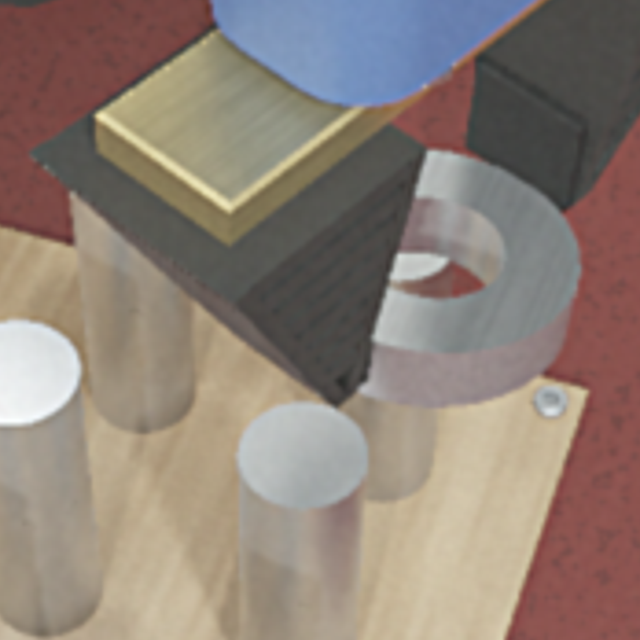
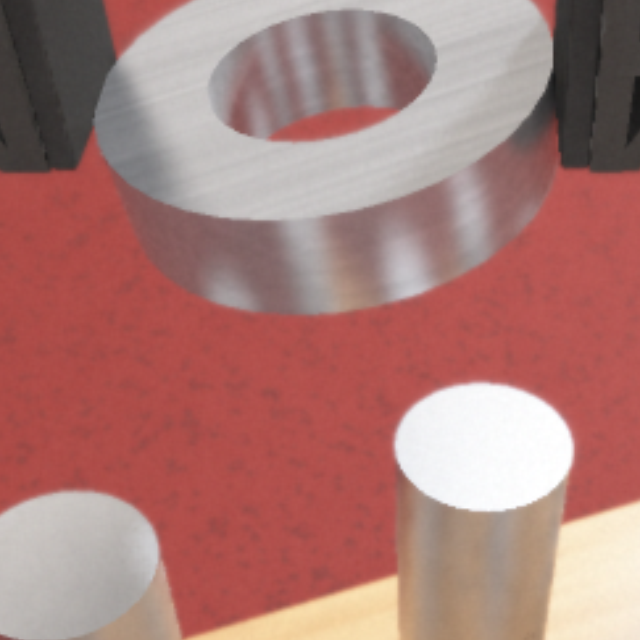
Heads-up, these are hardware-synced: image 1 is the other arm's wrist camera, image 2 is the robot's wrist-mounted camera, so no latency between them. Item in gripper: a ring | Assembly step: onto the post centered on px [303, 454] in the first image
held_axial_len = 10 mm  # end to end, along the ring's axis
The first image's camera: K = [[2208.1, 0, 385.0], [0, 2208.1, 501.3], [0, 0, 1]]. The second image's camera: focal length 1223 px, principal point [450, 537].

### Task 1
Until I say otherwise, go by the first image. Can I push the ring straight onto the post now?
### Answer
No. Tilt the ring's top 3° to the left and 8° nearer to the camera, pivoting on its lower end. Shift the ring 15 mm to the left and 6 mm nearer to the camera. Then guide it straight on.
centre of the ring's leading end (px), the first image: [420, 303]
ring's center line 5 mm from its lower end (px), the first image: [425, 274]
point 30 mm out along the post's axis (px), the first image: [306, 318]
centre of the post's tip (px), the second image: [483, 444]
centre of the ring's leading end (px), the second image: [343, 169]
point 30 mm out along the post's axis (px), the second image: [498, 197]
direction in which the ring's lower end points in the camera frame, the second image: [0.12, 0.61, 0.79]
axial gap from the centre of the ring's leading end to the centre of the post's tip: 27 mm
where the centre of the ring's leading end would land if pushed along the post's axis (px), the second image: [354, 389]
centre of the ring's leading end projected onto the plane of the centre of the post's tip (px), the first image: [409, 426]
